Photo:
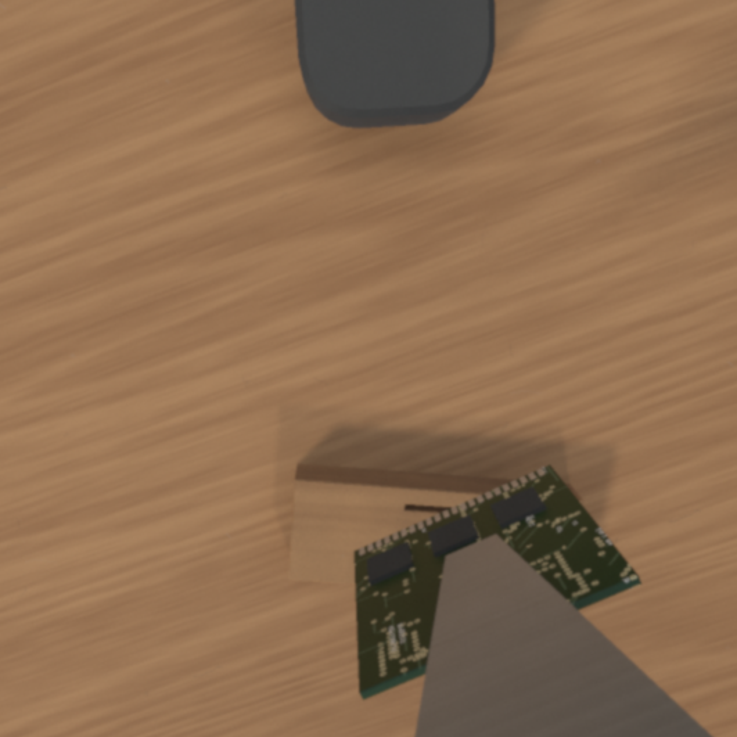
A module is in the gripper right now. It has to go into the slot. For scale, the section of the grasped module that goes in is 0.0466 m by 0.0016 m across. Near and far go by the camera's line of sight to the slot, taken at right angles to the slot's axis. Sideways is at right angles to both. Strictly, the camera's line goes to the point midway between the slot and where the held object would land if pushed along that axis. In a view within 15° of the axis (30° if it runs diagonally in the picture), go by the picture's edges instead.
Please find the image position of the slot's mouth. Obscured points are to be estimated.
[480, 512]

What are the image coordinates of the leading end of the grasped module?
[451, 511]

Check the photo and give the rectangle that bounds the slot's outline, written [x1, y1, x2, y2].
[404, 504, 556, 521]

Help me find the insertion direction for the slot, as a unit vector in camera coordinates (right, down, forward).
[0.00, -0.27, 0.96]

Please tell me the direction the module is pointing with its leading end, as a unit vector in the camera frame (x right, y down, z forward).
[0.00, -0.27, 0.96]

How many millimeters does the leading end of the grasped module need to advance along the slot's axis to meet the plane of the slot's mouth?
71 mm

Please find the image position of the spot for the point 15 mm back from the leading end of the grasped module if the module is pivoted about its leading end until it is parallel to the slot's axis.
[461, 537]

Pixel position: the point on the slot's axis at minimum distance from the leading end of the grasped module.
[530, 622]

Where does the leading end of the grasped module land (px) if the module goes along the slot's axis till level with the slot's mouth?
[422, 428]

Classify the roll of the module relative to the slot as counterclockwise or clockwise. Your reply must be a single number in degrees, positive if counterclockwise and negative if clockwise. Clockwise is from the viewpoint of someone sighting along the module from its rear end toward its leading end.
29.9

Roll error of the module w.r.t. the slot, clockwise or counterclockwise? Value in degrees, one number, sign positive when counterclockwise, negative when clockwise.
29.9

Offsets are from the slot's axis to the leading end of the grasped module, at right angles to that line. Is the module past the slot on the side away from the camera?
No

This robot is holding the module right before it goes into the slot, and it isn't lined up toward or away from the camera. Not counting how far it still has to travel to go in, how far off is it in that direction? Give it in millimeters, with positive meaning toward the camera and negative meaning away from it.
+32 mm
